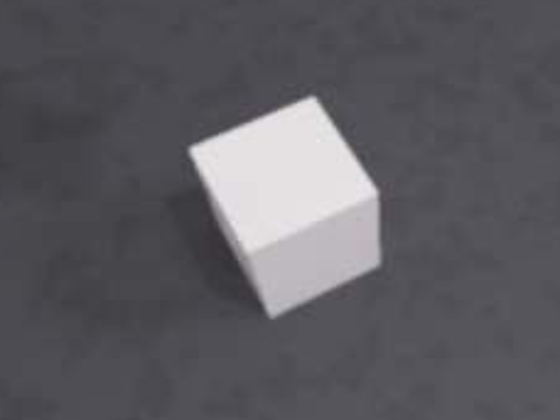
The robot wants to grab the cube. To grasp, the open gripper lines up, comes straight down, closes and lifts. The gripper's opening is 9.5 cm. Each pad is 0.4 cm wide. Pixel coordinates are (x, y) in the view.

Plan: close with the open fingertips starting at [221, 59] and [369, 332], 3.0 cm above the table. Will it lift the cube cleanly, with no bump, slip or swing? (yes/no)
yes
